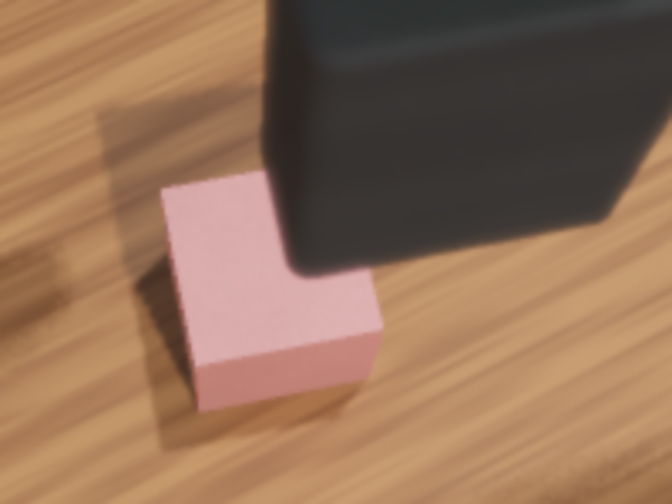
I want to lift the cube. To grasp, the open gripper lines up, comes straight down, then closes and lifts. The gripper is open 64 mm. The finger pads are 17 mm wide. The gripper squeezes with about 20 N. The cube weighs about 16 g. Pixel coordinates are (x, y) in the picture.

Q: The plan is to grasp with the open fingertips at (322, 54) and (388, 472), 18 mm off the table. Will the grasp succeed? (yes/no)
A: yes
